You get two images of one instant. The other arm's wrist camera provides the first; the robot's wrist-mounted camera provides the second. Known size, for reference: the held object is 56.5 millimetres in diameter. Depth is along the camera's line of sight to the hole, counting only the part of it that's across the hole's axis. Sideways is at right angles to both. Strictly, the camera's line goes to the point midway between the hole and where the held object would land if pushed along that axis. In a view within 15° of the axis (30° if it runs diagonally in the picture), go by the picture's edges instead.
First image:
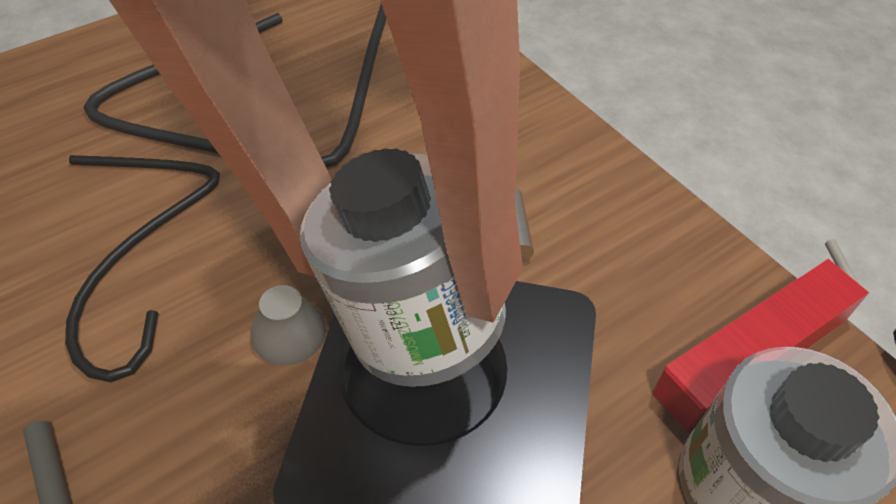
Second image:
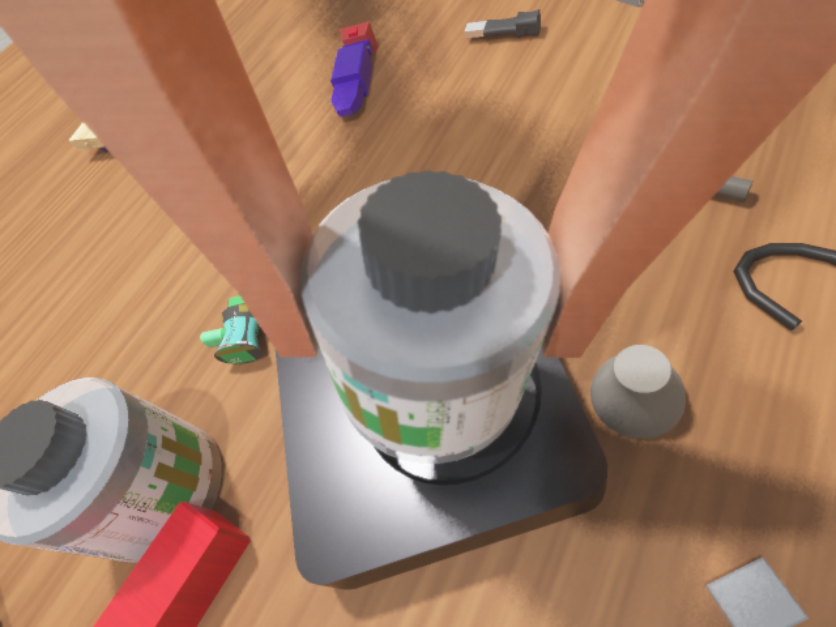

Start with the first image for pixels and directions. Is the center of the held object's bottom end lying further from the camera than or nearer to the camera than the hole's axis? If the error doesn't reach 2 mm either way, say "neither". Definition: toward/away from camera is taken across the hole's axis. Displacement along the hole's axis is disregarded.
further
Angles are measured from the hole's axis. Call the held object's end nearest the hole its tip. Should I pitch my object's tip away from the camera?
Yes.
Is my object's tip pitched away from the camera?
No.
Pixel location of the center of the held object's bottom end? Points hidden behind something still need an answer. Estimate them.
x=429, y=322
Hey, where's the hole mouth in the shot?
x=423, y=366
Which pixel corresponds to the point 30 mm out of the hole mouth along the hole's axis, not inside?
x=422, y=323
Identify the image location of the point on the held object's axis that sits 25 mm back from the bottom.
x=411, y=277
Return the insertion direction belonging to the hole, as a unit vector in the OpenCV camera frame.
[-0.03, 0.61, 0.79]
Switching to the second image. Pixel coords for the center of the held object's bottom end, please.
x=429, y=374
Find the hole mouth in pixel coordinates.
x=447, y=391
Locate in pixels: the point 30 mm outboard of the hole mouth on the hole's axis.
x=425, y=353
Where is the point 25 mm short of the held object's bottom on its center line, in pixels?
x=429, y=333
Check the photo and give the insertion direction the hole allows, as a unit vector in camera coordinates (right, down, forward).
[0.28, 0.51, 0.81]
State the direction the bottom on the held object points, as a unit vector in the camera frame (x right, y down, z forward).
[0.02, 0.54, 0.84]
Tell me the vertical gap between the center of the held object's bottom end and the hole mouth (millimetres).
24
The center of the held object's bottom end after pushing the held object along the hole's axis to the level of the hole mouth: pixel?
x=447, y=403
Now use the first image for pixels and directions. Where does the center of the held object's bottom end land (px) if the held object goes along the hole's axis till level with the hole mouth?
x=428, y=356
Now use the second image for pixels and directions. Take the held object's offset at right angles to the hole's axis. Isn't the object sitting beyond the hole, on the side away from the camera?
No
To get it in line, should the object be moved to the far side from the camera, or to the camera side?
To the far side from the camera, 4 mm.
